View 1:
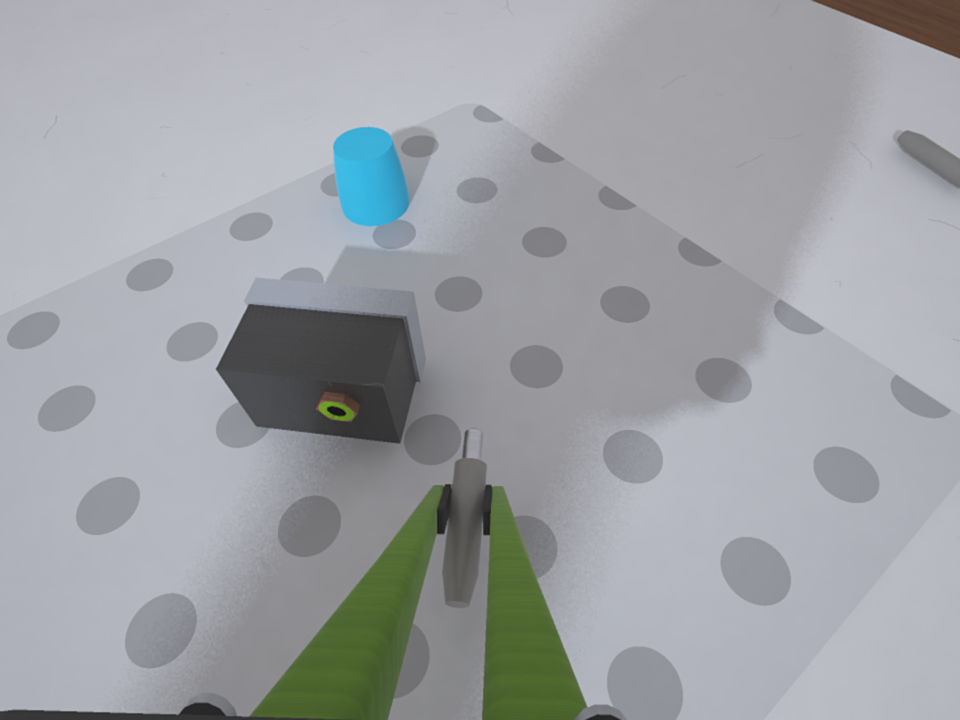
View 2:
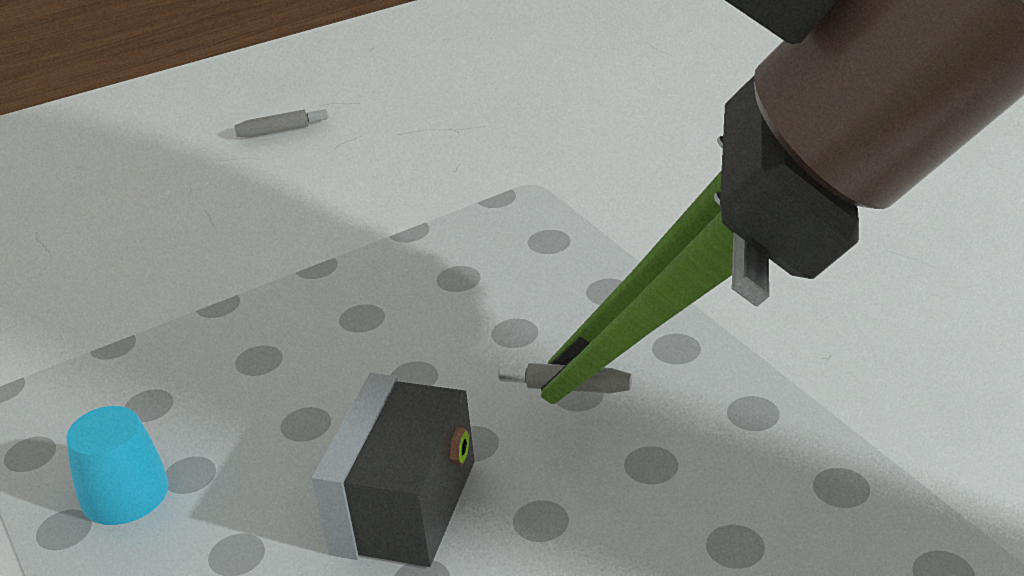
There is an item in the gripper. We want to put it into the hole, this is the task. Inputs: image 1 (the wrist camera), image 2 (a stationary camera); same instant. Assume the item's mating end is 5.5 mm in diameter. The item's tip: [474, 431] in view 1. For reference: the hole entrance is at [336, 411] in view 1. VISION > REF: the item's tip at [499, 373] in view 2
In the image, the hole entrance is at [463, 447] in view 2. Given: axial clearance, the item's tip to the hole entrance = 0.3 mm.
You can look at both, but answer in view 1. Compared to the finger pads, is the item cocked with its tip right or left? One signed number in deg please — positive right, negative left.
+3.0
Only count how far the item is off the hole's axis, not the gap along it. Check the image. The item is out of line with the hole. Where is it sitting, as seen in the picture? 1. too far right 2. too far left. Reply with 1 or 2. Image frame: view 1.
1
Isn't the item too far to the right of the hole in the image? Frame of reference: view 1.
Yes
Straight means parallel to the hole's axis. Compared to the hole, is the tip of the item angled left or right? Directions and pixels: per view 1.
Left.
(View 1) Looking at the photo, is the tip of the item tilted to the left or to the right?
To the left.
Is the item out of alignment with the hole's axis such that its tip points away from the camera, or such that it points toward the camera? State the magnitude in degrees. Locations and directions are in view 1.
away, 2.4°
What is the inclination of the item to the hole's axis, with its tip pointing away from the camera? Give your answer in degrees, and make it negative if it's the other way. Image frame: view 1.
+2.4
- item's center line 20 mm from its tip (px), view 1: [467, 495]
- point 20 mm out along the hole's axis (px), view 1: [315, 473]
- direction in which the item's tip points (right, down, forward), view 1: [0.08, -0.79, 0.60]
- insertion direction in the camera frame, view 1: [0.15, -0.80, 0.58]
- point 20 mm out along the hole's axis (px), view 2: [521, 455]
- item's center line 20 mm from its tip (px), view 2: [553, 377]
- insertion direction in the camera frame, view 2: [-0.96, -0.11, 0.26]
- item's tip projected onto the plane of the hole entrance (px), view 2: [498, 373]
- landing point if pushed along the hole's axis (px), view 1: [474, 430]
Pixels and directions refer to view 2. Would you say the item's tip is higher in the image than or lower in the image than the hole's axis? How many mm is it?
higher, 27 mm
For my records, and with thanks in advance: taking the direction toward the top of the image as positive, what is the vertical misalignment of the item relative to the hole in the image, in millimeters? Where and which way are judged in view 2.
+27 mm
